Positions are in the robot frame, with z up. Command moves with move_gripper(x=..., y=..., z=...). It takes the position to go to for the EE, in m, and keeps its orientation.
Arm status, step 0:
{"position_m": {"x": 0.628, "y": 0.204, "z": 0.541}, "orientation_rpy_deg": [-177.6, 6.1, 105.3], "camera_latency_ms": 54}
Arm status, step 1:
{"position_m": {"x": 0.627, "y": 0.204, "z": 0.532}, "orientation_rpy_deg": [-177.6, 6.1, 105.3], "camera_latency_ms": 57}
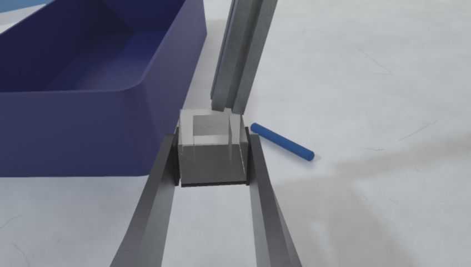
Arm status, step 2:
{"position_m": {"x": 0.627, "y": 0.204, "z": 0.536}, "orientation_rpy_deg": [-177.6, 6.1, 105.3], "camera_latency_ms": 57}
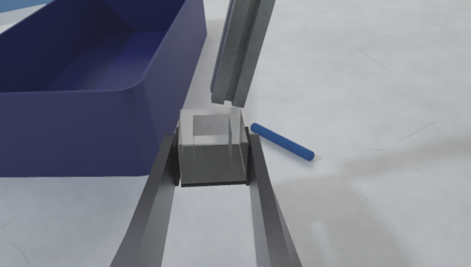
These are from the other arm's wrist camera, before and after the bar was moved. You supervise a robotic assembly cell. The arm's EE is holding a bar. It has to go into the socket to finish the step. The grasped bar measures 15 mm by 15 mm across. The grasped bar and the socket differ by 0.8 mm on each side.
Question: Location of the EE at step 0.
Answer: {"x": 0.628, "y": 0.204, "z": 0.541}
